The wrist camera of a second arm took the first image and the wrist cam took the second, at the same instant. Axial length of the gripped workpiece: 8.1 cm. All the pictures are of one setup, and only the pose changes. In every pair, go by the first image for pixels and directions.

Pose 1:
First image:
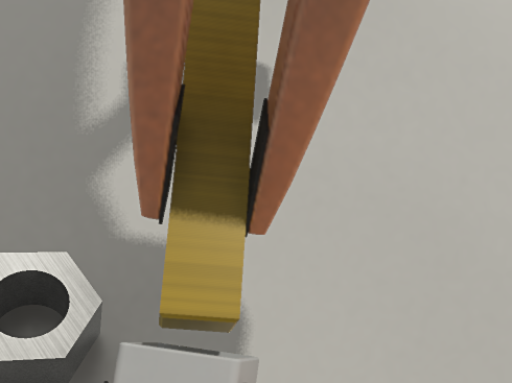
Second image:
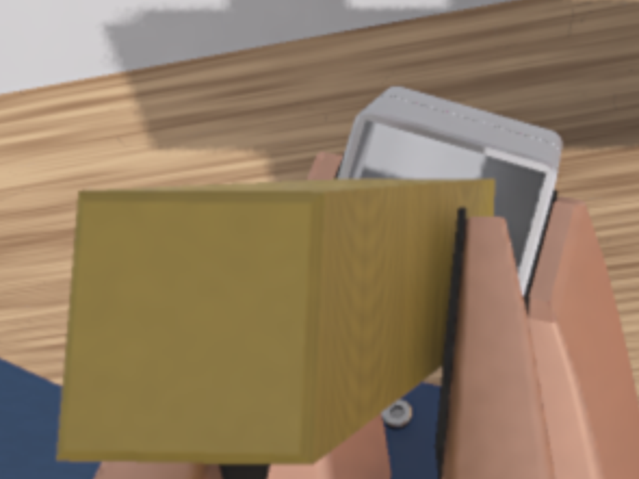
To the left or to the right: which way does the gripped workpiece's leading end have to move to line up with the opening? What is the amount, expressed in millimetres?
0.0 mm
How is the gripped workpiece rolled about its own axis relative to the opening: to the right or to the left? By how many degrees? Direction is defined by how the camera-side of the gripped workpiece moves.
Right, 16 degrees
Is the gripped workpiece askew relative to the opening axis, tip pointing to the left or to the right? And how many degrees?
Right, 4 degrees
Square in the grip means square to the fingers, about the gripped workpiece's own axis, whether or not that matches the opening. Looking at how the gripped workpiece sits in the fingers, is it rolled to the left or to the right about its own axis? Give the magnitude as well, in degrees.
0 degrees

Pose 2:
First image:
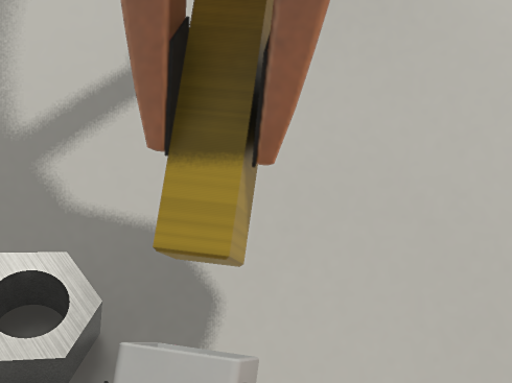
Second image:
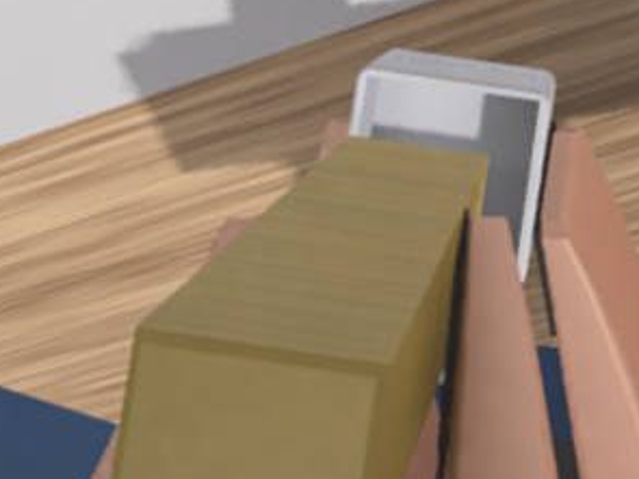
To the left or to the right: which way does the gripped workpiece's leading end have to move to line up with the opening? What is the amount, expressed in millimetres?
Right, 1.6 mm
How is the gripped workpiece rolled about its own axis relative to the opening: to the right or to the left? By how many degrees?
0 degrees
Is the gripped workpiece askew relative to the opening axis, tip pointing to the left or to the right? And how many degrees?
0 degrees
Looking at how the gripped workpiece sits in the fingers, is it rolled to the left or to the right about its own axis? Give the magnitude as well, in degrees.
Left, 8 degrees

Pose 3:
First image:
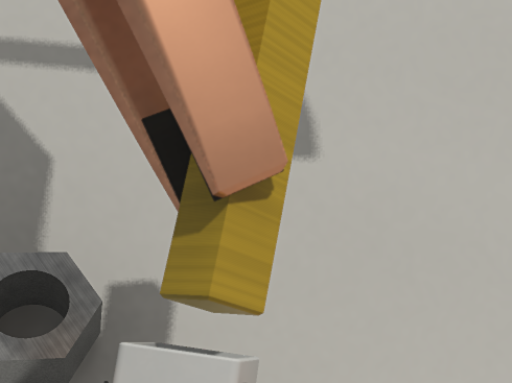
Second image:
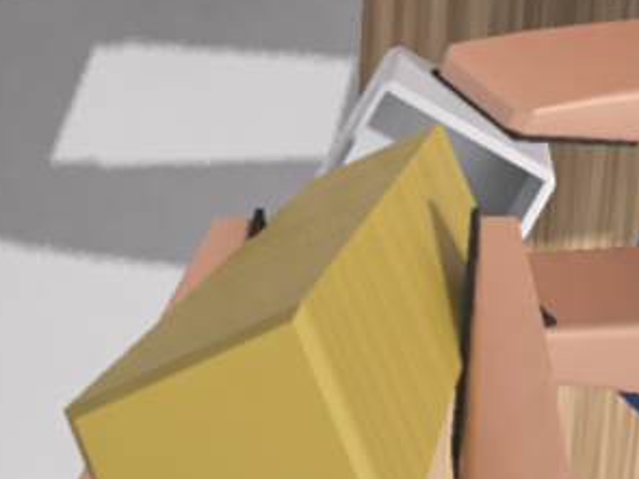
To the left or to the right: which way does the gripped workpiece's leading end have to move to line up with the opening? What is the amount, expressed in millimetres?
Left, 2.2 mm
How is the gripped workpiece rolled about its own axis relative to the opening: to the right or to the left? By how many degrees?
Left, 36 degrees
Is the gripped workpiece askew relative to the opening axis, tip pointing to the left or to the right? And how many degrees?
Left, 3 degrees
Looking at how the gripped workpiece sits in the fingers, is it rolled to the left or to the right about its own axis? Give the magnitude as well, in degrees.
Right, 24 degrees
